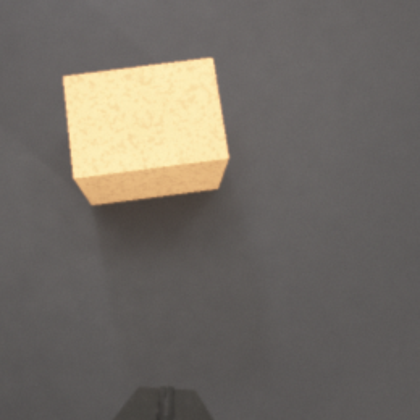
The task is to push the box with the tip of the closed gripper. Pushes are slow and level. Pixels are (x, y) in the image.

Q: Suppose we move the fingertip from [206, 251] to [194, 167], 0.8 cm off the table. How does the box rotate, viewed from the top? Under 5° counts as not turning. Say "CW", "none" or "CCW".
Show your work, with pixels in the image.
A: In the image, it goes mostly up.
The center of mass is at [147, 137]. Projected to the push's height, it's at [148, 149].
The push's line passes right of the center of mass.
Pushing up, right of the center of mass, turns it counterclockwise.
Answer: CCW
